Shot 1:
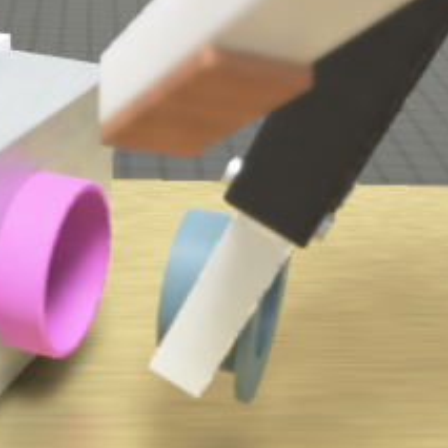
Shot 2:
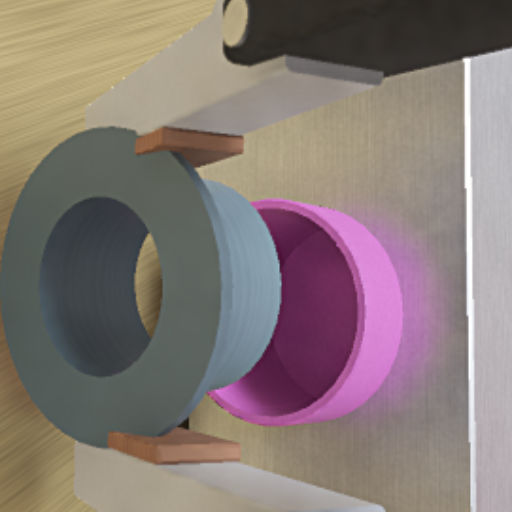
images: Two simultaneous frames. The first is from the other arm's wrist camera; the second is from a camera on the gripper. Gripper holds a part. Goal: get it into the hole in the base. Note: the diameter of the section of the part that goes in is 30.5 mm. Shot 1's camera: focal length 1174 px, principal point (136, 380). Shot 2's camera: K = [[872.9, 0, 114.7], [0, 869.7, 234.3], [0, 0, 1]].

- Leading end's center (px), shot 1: (178, 283)
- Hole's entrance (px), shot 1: (78, 271)
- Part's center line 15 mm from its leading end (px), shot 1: (251, 298)
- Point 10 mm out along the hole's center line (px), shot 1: (122, 281)
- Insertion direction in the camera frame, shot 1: [-0.93, -0.23, 0.28]
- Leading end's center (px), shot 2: (192, 284)
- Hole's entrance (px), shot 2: (264, 310)
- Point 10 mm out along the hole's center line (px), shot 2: (226, 309)
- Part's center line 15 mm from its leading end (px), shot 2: (117, 285)
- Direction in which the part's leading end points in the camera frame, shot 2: [0.72, 0.03, 0.69]
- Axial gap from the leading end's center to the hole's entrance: 23 mm
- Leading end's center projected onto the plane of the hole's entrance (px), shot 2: (283, 291)
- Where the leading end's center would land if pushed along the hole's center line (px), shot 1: (73, 260)
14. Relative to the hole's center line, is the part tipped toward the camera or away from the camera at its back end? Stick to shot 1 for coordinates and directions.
Away
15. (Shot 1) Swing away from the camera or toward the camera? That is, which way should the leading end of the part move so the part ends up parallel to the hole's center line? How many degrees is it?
Away, 4 deg
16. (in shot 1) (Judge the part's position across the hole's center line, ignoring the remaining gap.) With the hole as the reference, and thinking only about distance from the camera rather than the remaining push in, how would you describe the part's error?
Closer to the camera than the target
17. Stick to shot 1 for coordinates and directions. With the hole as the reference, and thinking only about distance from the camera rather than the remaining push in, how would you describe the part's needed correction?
Further from the camera
